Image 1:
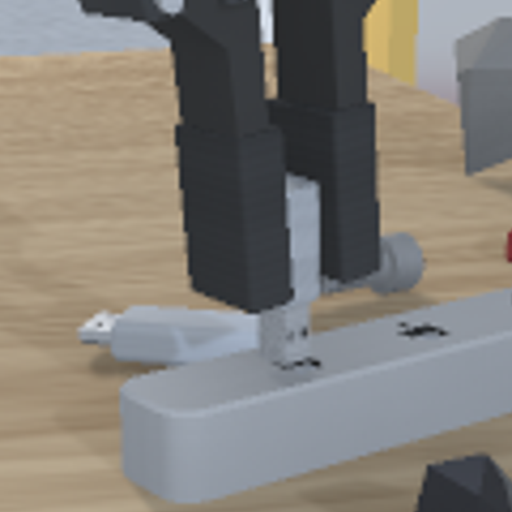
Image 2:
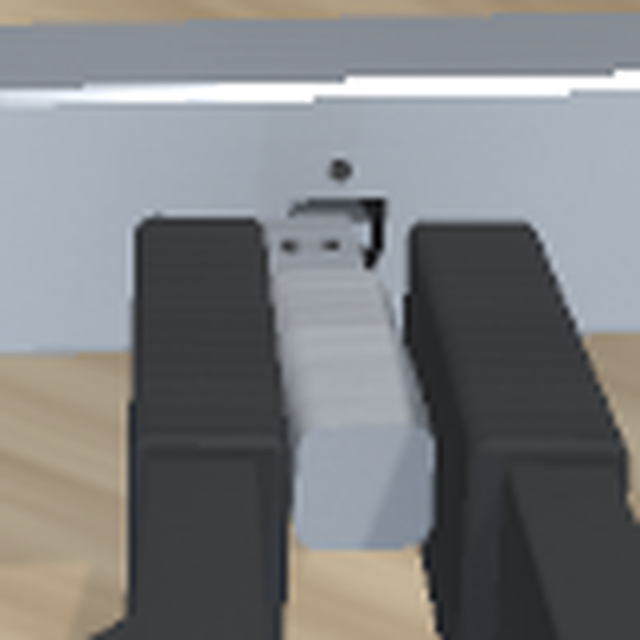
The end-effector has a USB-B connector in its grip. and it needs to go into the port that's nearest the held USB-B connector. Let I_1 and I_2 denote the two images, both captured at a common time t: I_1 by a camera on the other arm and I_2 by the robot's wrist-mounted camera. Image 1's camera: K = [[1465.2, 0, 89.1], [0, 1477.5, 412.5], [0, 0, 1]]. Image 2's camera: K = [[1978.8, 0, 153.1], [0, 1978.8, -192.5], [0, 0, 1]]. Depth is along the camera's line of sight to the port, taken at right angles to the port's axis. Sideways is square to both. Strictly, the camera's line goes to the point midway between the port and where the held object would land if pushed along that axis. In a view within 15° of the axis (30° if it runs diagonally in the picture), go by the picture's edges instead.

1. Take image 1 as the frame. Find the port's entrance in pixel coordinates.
(299, 364)
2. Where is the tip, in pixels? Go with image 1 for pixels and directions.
(285, 357)
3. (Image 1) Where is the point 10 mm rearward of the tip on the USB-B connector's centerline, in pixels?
(285, 308)
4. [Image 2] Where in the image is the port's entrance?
(336, 240)
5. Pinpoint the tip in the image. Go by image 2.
(300, 252)
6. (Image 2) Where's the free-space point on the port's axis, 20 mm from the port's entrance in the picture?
(384, 352)
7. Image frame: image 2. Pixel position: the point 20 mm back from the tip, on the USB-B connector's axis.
(334, 377)
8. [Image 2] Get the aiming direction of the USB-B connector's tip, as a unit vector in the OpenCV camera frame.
[-0.06, -0.26, 0.96]
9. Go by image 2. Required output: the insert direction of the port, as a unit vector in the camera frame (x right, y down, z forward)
[-0.10, -0.22, 0.97]
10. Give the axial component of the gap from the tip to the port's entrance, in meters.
0.0021
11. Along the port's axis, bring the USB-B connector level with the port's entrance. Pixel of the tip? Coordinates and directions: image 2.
(296, 242)
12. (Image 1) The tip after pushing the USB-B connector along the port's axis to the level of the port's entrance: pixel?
(285, 367)
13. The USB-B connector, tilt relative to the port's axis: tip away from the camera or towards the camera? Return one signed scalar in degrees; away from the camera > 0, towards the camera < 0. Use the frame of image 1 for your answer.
+3
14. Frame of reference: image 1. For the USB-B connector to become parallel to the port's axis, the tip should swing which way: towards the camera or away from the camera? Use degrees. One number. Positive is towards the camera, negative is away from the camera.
+3
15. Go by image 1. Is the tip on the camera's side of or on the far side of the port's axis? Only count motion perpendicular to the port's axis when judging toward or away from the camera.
Camera's side
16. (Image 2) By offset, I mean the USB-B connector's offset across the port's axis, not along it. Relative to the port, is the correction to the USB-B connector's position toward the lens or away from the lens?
Away from the lens
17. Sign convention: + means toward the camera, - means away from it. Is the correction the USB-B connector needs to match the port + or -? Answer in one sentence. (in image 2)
The correction is -.
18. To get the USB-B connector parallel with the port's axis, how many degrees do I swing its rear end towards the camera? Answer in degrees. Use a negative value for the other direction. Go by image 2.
+1
